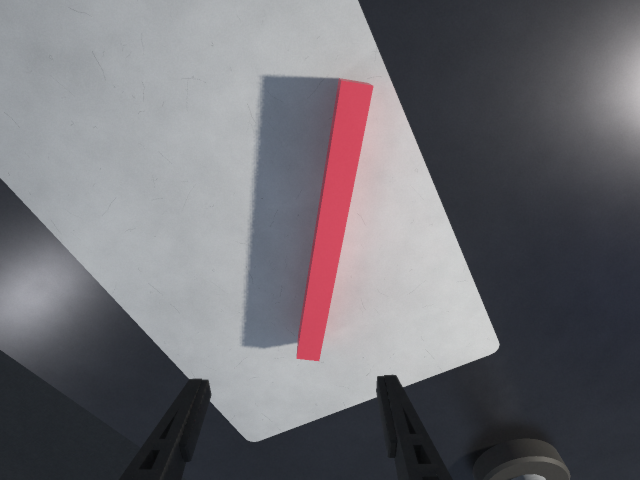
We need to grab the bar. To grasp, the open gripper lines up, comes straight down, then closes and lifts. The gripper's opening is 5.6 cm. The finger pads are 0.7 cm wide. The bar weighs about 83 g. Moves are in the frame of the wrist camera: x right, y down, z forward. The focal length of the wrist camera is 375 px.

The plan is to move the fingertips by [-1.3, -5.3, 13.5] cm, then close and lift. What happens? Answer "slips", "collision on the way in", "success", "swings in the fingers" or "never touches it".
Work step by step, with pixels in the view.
Open fingertips: [248, 234] and [328, 232]
Their height above the table: 0.9 cm
Way in: a finger hits the bar at [331, 238].
Answer: collision on the way in
